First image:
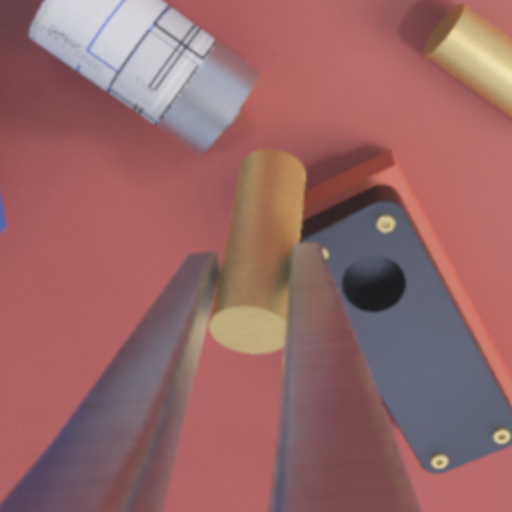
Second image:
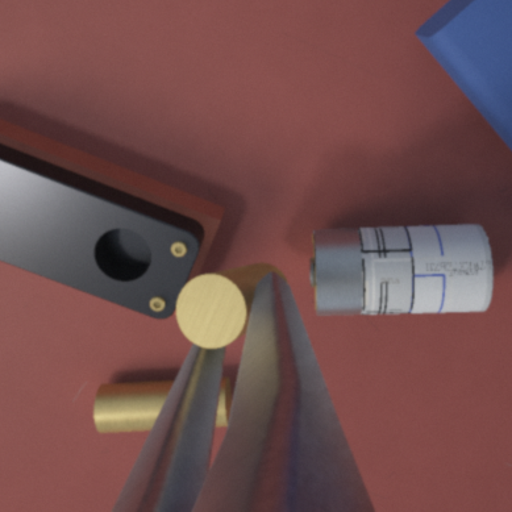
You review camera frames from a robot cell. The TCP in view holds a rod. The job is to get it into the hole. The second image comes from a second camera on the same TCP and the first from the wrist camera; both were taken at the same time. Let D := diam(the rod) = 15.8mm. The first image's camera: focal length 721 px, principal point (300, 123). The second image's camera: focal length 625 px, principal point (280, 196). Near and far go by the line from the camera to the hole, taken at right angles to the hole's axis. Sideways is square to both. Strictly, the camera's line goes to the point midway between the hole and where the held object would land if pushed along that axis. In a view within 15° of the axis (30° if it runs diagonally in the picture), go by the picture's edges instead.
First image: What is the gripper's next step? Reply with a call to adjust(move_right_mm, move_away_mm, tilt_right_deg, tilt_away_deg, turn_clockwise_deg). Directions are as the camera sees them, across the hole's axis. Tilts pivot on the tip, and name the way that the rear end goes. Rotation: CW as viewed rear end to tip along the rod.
adjust(24.2, 32.9, 4, -23, 0)
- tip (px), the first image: (272, 173)
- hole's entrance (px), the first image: (373, 284)
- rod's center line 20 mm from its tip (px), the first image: (263, 238)
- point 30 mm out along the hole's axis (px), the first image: (384, 355)
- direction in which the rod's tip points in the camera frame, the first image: [0.07, -0.65, 0.76]
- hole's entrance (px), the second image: (122, 255)
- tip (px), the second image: (261, 290)
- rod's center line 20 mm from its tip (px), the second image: (241, 298)
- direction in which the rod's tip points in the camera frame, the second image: [0.23, 0.05, 0.97]
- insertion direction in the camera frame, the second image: [0.02, -0.30, 0.95]
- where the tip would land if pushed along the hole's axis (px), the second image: (262, 284)
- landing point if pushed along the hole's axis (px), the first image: (273, 166)
